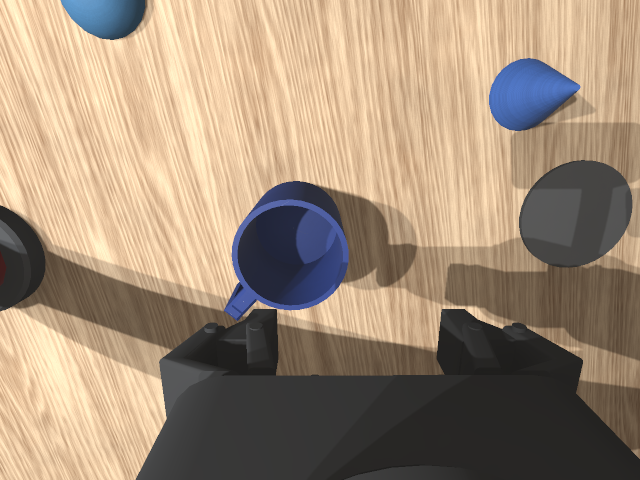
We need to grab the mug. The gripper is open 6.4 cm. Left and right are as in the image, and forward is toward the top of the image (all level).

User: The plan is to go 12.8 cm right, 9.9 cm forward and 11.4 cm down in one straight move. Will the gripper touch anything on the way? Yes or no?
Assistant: No
